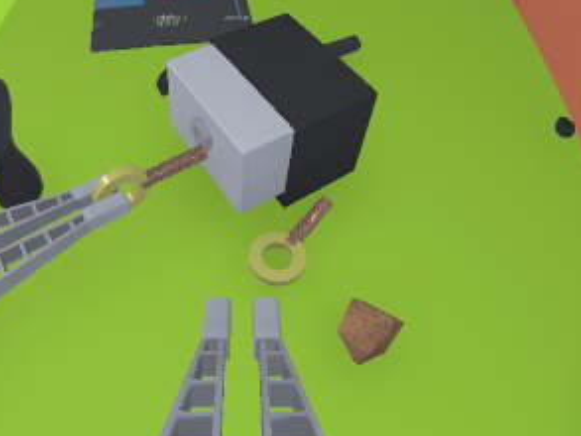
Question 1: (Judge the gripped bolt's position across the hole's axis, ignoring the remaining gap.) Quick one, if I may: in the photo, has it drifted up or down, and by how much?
Down, 8.0 mm
